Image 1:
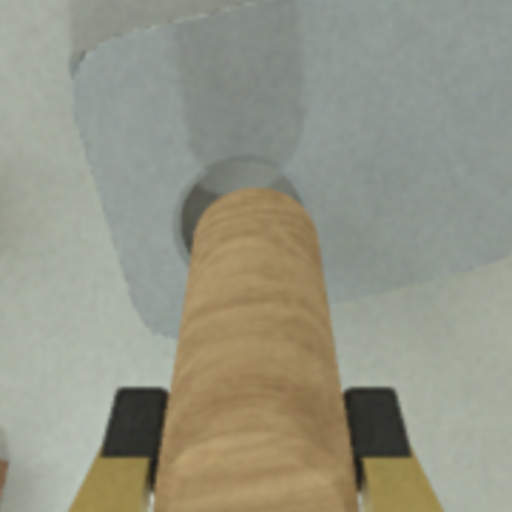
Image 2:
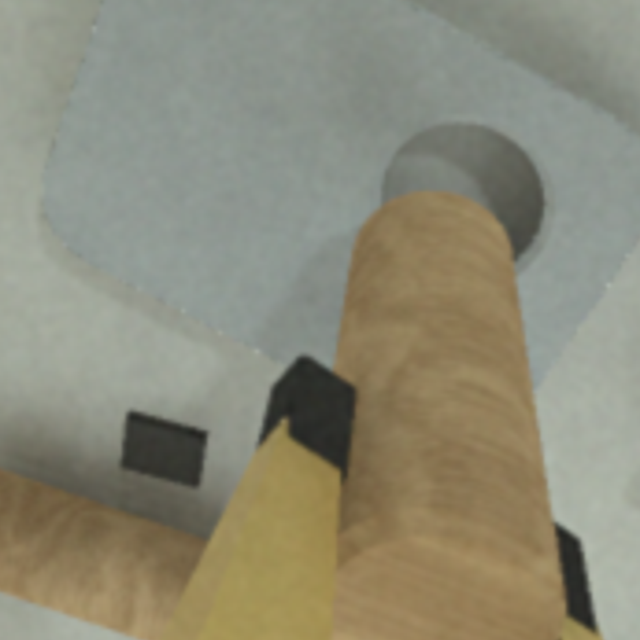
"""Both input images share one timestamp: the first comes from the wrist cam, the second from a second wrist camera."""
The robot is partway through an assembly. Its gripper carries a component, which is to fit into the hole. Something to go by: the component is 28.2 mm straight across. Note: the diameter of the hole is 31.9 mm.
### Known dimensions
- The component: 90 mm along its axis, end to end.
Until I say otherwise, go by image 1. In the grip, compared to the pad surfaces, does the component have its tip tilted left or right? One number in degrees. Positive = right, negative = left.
0

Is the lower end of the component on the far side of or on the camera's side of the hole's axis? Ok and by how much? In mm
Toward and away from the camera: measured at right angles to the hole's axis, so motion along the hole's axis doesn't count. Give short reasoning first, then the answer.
Image 1: tip at (256, 242), hole at (243, 225)
Image 2: tip at (431, 261), hole at (460, 205)
Let g be the gap along the axis, d the offset away from image 1's camera, and s the offset to the right in image 1
s ≈ 1.3 mm
In image 1 it looks 4.8 mm out along the axis: 0.35 g + 0.94 d - 0.01 s = 4.8
In image 2 it looks 10.9 mm out along the axis: 0.36 g - 0.93 d - 0.03 s = 10.9
Solving: g = 22.2 mm, d = -3.2 mm
So: camera's side, 3.2 mm

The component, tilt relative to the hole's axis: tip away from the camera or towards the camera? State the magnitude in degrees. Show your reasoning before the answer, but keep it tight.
Tip at (256, 242)
50 mm back along its center line: (256, 362)
If it were straight, that would be at (294, 343)
The difference has a component of 5.3 px away from the camera
At about 4.98 px/mm, that's 5.3 / 4.98 = 1.1 mm
Its rear end leans asin(1.1 / 50) = 1° that way, so its tip points towards the camera
So: towards, 1°

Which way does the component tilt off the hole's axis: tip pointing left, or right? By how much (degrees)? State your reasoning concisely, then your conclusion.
Tip at (256, 242)
50 mm back along its center line: (256, 362)
If it were straight, that would be at (294, 343)
The difference has a component of 43.0 px left
At about 5.71 px/mm, that's 43.0 / 5.71 = 7.5 mm
Its rear end leans asin(7.5 / 50) = 9° that way, so its tip points right
So: right, 9°
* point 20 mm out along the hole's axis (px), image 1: (254, 253)
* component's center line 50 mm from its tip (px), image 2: (431, 416)
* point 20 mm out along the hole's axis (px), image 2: (446, 244)
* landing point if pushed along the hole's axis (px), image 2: (448, 217)
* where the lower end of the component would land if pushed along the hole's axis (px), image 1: (244, 212)

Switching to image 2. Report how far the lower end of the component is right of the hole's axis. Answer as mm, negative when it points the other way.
-1.4

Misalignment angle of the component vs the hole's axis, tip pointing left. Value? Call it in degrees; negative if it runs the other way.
9

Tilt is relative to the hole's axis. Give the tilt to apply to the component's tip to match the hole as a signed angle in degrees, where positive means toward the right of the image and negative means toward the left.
+9°
